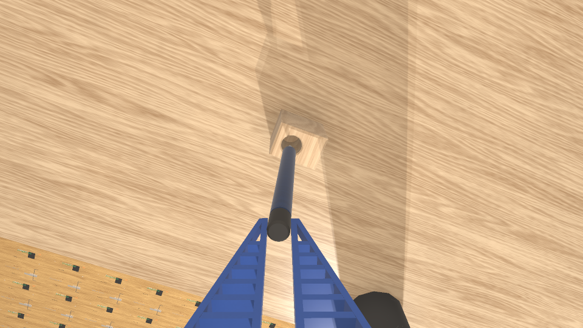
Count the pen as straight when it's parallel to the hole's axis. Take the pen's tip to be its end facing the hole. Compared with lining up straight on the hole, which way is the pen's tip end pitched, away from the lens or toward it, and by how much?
Away from the lens, 6°
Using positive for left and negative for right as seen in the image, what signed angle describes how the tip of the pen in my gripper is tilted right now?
-3°
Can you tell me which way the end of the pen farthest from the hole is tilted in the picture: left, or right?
Left
